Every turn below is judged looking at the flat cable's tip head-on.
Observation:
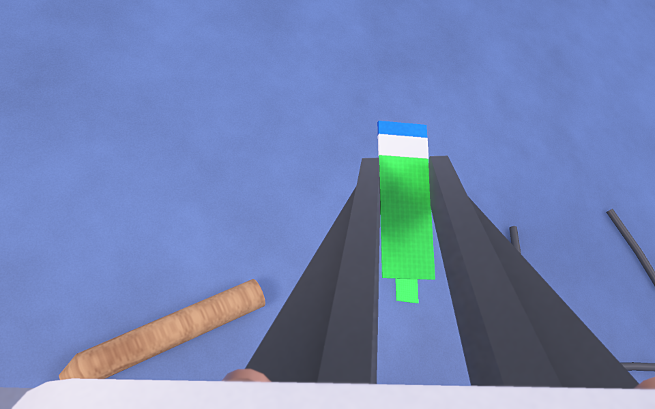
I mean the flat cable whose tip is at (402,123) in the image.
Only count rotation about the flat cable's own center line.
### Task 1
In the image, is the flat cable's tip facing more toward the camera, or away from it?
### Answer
Away
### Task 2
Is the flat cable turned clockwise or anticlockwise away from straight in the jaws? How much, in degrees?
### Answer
Anticlockwise, 17°
